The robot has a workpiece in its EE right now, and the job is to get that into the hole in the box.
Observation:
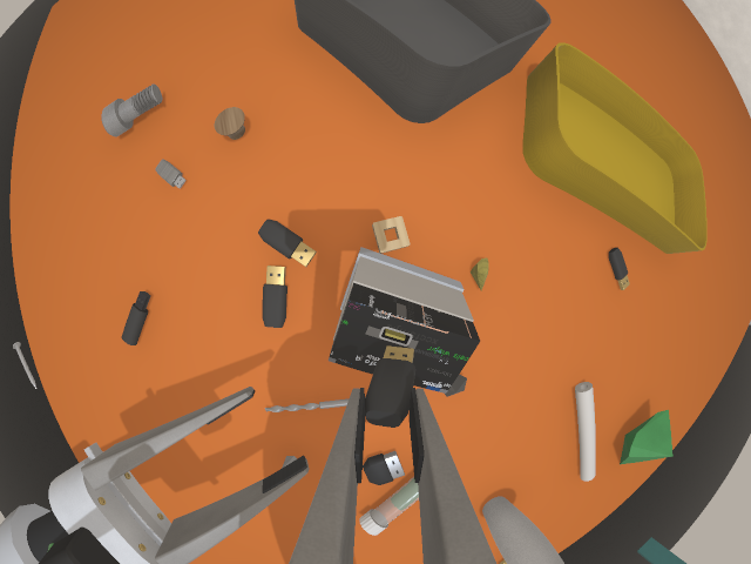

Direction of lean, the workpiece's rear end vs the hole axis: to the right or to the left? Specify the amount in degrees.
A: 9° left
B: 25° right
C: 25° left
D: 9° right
A
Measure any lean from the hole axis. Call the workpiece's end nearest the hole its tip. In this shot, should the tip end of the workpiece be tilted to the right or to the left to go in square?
It should be tilted to the left.
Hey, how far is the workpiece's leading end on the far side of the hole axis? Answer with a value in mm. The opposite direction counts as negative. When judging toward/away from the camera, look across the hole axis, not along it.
1.6
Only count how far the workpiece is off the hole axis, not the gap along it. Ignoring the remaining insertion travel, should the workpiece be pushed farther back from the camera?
No.
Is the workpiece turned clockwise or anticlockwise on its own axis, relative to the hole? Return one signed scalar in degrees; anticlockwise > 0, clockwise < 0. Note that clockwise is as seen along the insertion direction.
19
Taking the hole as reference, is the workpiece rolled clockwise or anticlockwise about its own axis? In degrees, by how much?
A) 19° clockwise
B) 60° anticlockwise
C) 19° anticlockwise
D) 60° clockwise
C
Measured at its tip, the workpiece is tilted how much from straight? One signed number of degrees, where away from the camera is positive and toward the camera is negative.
+2°
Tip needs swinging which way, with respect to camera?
Toward the camera.
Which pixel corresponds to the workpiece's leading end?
x=400, y=351
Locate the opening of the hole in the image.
x=395, y=336
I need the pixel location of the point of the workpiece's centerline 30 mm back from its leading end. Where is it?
x=388, y=399
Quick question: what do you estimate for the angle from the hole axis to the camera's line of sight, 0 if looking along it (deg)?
36°
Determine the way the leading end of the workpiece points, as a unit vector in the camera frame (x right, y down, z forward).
[0.20, -0.39, 0.90]
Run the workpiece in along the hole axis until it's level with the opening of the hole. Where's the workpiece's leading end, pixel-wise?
x=400, y=339
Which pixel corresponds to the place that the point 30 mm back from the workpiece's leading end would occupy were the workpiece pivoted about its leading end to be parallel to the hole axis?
x=400, y=402
